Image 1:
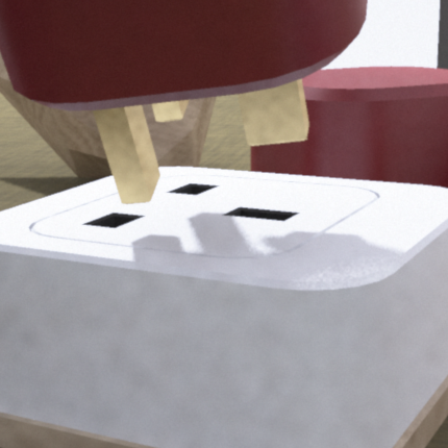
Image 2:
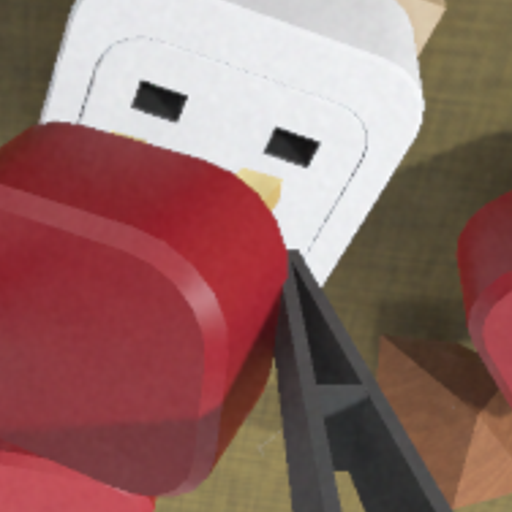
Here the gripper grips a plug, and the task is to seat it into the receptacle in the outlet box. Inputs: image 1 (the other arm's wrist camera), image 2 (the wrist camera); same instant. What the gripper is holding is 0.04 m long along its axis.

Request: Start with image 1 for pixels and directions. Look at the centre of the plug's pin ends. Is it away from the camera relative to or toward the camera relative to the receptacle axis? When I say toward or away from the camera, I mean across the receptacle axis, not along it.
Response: Toward

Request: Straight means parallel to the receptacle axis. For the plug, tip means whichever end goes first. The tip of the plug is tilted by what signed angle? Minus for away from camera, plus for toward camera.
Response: -19°

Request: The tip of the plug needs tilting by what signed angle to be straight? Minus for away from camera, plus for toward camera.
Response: +19°

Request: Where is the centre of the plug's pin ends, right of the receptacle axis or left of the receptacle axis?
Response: Right

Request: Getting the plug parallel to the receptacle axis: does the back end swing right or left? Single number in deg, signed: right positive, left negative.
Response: 10

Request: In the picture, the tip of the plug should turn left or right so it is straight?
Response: left

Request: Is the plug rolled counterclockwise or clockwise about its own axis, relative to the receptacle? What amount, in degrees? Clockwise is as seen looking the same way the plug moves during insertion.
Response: Counterclockwise, 17 degrees

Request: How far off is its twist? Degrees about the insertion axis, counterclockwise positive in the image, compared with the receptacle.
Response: +17
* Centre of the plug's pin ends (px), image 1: (225, 143)
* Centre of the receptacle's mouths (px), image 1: (213, 209)
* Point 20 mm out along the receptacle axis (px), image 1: (209, 64)
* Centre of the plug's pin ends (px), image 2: (190, 217)
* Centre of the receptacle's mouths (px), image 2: (205, 171)
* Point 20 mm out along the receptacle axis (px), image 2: (193, 249)
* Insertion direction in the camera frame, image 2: [0.14, -0.67, 0.72]
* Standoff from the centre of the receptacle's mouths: 10 mm
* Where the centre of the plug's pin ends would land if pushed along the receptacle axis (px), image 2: (195, 181)
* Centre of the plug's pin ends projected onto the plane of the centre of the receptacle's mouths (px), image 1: (226, 211)

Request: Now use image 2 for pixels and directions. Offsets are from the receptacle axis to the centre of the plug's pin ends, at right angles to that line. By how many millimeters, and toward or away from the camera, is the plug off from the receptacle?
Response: 2 mm away from the camera.
